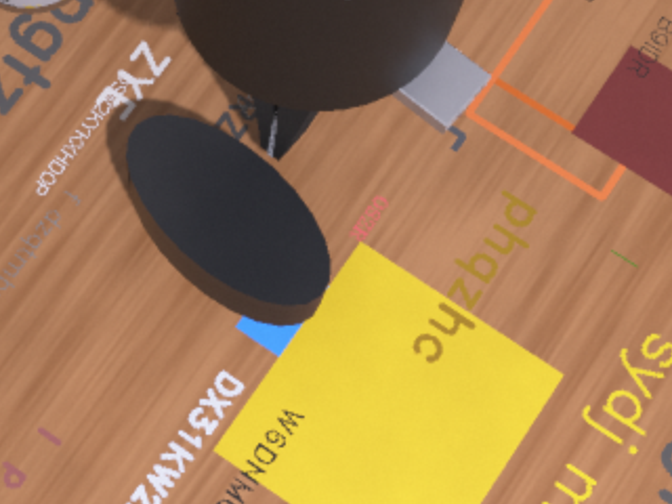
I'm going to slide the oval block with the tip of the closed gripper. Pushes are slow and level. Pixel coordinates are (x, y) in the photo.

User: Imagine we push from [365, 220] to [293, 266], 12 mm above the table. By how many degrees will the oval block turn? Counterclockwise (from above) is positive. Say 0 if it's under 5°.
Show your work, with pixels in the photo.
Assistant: In the photo, it goes mostly left.
The center of mass is at [226, 221].
The push's line passes below the center of mass.
Pushing left, below the center of mass, turns it clockwise.
Answer: -21
